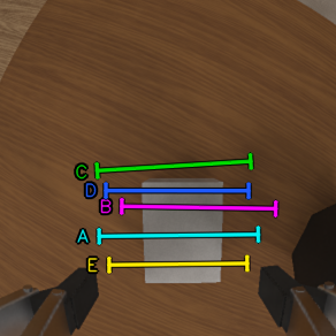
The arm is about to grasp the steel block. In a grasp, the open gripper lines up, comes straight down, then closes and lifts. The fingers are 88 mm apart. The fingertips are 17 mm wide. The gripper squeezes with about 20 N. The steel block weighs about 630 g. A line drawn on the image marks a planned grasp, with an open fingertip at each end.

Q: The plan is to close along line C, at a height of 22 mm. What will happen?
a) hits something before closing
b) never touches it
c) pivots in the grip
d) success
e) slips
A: e
